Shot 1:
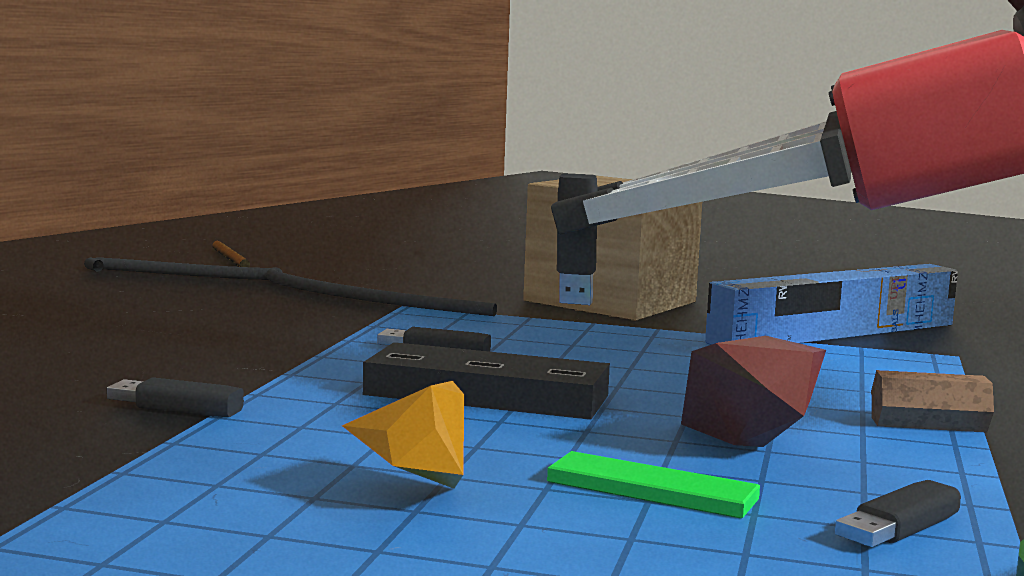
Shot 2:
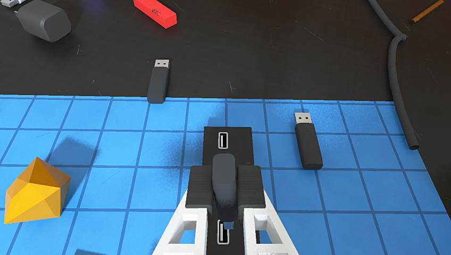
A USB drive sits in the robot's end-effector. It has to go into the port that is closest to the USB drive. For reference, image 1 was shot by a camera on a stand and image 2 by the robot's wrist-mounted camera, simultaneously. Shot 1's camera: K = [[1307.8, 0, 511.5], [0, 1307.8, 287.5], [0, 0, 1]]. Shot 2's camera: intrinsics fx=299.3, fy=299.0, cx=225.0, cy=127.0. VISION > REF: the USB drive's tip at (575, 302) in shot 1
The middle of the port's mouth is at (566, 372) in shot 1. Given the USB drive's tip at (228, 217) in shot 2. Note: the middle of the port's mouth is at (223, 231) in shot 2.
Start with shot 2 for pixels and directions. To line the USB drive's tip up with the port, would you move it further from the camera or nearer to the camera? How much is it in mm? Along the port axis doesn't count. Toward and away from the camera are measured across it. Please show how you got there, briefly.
Shot 2: tip at (228, 217), port at (223, 231)
Shot 1: tip at (575, 302), port at (566, 372)
Let g be the gap along the axis, d the offset away from shot 2's camera, and s the offset to the right in shot 2
s ≈ 2.4 mm
In shot 2 it looks 6.8 mm out along the axis: 0.32 g + 0.95 d - 0.02 s = 6.8
In shot 1 it looks 26.2 mm out along the axis: 0.97 g + 0.07 d + 0.24 s = 26.2
Solving: g = 26.5 mm, d = -1.7 mm
So: 1.7 mm further

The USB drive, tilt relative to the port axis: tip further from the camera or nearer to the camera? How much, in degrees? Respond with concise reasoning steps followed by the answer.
If it were straight, the USB drive would be seen about 21° from end-on
It's seen about 22° from end-on
Its upper end leans 22 - 21 = 1° further from the camera, so its tip points nearer to the camera
So: 1° nearer

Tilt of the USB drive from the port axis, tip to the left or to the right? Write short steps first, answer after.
Tip at (228, 217)
30 mm back along its center line: (226, 190)
If it were straight, that would be at (231, 190)
The difference has a component of 5.5 px to the left
At about 2.39 px/mm, that's 5.5 / 2.39 = 2.3 mm
Its upper end leans asin(2.3 / 30) = 4° that way, so its tip points to the right
So: Right
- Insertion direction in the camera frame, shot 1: [-0.04, 0.98, 0.19]
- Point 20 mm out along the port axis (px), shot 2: (224, 218)
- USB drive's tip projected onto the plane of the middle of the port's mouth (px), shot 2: (227, 234)
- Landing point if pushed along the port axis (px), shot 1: (572, 371)

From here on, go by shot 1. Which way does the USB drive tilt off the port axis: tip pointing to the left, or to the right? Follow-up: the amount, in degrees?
2° right

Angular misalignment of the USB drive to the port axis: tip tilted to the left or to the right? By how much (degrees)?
2° right
